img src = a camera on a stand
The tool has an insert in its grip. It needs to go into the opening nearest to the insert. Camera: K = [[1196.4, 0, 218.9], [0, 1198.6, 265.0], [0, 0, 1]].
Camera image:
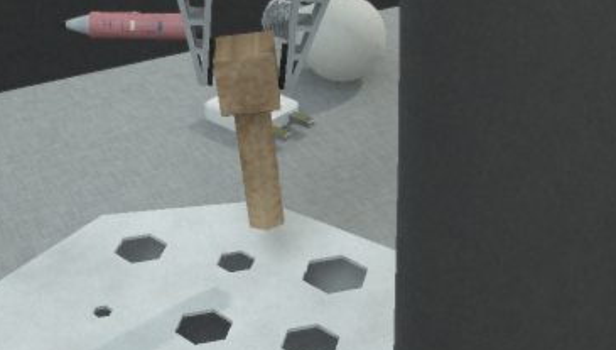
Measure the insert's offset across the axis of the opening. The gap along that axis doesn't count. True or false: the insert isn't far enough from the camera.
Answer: True
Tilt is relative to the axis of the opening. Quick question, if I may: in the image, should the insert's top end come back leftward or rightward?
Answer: It should come back 5.6° rightward.
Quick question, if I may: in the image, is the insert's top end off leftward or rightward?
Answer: It is off 5.6° leftward.
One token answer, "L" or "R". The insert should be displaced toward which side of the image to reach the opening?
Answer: L
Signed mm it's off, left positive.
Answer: -14.9 mm
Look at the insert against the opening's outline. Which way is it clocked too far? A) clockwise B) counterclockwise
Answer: B
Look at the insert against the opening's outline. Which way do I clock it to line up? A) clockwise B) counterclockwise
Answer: A
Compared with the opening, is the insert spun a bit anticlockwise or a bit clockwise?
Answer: anticlockwise
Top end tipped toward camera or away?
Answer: away
